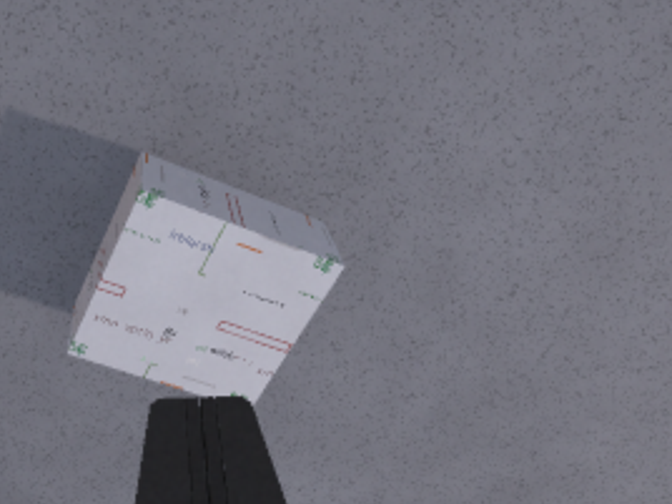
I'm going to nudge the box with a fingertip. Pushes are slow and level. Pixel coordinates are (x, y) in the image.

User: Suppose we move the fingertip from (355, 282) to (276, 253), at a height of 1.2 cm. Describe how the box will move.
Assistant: It slides, and turns counterclockwise by about 15° (seen from above).
